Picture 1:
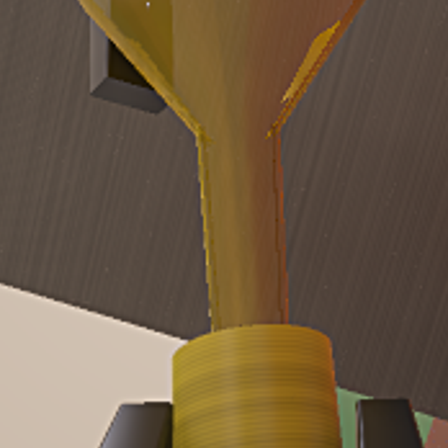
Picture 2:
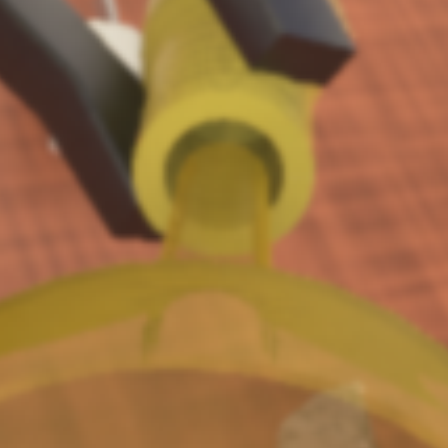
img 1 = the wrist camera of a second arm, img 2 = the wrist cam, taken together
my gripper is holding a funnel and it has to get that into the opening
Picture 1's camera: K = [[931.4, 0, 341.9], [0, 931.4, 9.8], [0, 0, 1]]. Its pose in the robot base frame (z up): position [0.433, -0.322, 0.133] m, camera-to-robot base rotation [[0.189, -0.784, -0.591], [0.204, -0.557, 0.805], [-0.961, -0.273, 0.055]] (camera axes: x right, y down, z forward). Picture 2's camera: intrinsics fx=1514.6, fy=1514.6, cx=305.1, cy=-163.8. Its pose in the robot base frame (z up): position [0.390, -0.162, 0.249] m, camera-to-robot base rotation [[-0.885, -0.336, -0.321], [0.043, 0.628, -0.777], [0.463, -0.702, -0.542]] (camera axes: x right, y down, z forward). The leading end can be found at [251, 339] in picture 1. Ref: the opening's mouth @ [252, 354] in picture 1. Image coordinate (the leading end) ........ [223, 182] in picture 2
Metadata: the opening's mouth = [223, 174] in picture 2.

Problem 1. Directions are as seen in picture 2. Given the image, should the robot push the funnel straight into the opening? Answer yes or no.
Yes. It's lined up and straight, so push it straight in.
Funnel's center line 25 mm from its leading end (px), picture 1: [239, 151]
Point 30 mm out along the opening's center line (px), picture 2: [209, 342]
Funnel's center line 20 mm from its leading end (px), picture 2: [214, 288]
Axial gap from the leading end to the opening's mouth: 1.8 mm
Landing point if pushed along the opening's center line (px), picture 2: [223, 174]
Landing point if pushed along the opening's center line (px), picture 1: [252, 354]
